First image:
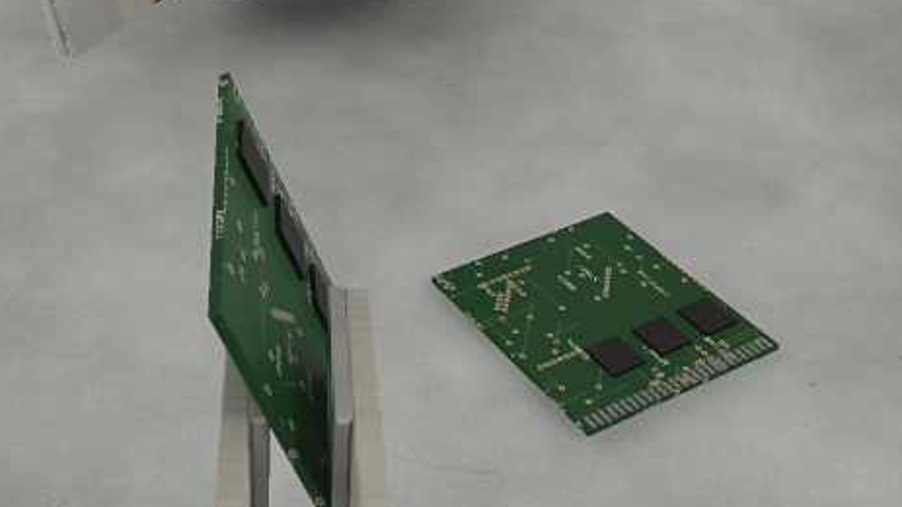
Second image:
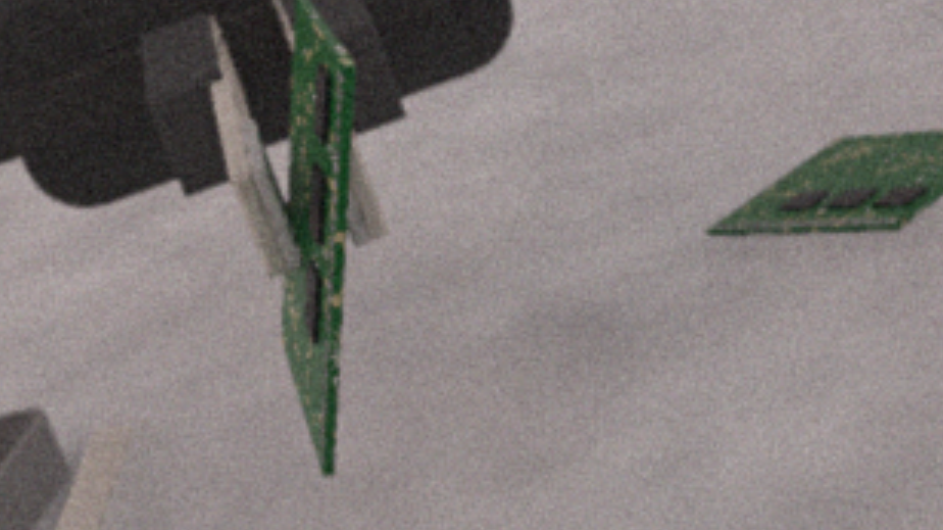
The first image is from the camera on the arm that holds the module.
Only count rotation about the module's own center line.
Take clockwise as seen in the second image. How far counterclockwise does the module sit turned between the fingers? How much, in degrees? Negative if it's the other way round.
-22

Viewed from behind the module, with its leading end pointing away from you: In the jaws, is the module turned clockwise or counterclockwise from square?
Counterclockwise

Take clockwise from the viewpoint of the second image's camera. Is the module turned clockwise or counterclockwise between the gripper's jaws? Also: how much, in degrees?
Clockwise, 22 degrees

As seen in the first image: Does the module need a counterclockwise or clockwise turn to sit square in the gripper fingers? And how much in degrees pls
Clockwise, 22 degrees

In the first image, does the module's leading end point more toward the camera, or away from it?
Away
